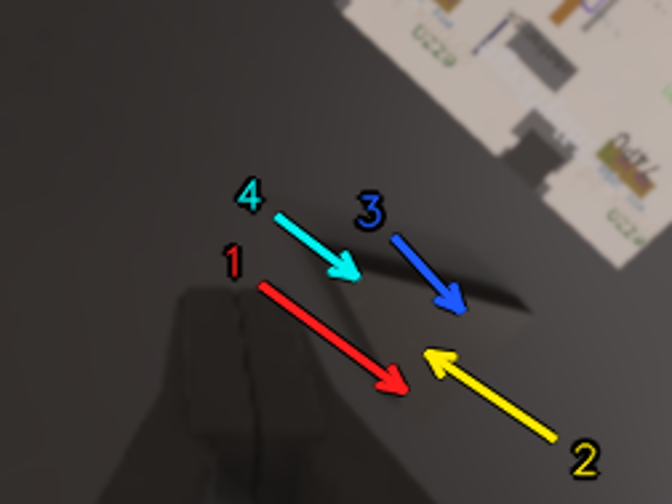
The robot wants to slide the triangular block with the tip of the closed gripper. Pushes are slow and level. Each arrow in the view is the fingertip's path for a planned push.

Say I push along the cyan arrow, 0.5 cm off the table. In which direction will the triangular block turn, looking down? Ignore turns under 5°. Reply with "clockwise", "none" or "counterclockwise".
none
